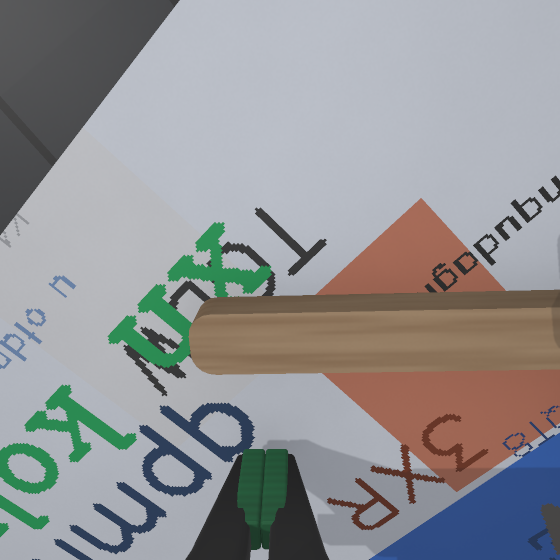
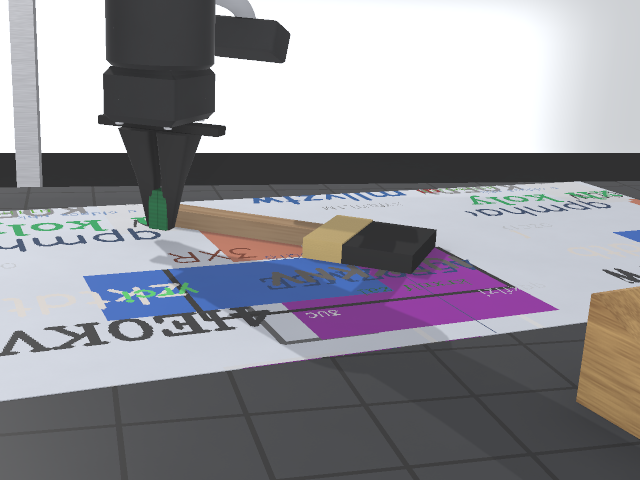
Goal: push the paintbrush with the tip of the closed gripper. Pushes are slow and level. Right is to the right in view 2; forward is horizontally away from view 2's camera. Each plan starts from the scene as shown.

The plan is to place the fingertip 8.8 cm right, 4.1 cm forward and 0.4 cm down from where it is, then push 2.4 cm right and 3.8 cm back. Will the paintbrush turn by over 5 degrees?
No.

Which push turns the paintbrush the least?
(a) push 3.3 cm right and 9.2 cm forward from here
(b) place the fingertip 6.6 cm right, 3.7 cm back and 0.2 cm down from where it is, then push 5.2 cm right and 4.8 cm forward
(b)

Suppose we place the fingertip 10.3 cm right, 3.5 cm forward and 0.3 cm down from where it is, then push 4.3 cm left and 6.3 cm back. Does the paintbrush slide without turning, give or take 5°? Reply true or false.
false

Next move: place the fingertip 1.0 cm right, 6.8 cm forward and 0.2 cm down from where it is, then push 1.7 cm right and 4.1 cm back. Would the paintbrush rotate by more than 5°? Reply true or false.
true

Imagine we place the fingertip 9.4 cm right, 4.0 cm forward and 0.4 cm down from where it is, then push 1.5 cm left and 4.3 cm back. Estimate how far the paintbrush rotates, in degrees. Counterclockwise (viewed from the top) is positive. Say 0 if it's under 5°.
23

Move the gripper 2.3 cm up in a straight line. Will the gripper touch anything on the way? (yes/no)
no

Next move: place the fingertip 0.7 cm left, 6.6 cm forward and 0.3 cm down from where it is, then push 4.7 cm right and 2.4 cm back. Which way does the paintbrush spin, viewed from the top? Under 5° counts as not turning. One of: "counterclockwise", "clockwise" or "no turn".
no turn

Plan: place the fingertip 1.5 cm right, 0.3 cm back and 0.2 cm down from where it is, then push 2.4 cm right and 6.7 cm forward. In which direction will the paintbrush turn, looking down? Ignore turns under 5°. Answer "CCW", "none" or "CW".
CW

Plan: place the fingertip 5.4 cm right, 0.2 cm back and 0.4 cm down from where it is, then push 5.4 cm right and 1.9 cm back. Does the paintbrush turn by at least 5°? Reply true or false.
true

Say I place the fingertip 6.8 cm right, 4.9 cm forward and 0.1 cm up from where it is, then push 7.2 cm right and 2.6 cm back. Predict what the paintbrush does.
It slides, and turns clockwise by about 20° (seen from above).

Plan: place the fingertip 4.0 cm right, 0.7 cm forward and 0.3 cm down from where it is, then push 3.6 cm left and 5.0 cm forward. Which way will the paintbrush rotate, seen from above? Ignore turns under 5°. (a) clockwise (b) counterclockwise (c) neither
a

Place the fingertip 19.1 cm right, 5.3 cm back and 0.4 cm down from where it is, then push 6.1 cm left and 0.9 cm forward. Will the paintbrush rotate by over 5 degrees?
Yes.

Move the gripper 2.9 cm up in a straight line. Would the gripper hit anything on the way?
No
